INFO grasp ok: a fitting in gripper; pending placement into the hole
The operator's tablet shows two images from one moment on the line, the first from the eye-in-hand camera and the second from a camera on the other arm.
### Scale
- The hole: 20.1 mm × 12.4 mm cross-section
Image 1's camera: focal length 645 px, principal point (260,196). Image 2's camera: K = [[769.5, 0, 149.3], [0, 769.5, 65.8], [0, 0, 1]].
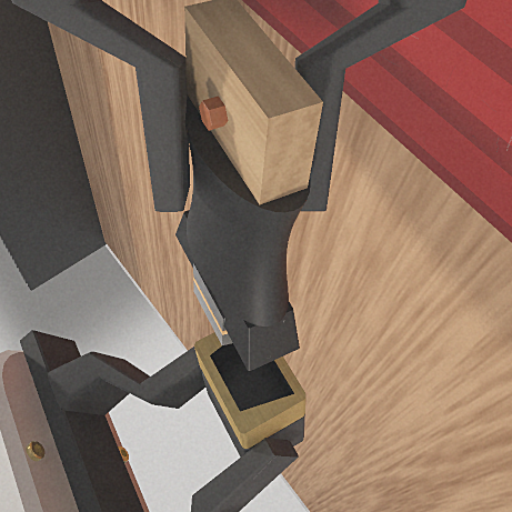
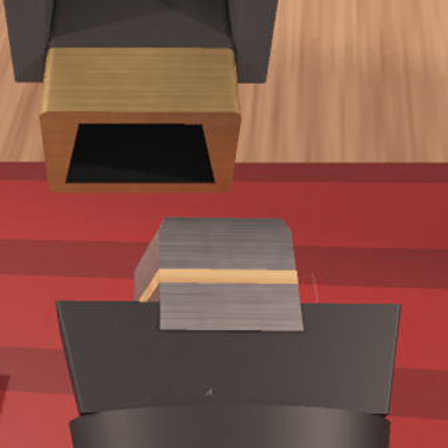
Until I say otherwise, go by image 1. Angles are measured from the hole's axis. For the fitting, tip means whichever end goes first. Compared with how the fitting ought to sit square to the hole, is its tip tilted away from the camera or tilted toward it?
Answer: Toward it
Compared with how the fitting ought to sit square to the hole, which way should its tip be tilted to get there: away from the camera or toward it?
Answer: Away from the camera
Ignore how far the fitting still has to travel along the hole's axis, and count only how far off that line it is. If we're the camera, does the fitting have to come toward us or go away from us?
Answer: toward us
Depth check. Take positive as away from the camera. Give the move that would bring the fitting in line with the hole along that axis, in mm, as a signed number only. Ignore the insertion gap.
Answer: -9.2
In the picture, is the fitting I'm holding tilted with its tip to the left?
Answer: Yes
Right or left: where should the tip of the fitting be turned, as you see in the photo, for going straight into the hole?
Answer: right
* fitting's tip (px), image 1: (232,311)
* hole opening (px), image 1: (248,369)
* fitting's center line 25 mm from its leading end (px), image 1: (236,244)
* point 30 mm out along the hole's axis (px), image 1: (240,307)
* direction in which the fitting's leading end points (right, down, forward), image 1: [-0.07, 0.65, 0.75]
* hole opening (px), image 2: (140,154)
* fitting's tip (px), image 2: (218,237)
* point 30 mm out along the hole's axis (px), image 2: (139,393)
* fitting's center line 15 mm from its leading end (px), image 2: (226,368)
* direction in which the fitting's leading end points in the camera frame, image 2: [0.00, -0.79, 0.61]
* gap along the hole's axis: 11.2 mm
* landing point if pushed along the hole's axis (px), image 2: (212,162)
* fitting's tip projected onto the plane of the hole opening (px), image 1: (235,333)
